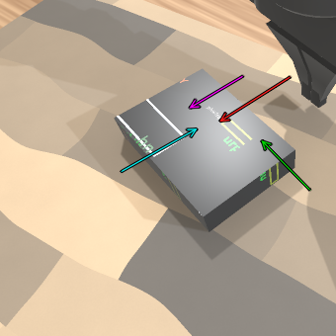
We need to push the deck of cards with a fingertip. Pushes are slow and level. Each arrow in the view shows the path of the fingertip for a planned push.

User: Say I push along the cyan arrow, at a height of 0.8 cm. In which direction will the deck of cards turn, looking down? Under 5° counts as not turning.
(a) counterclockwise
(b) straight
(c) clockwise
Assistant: c
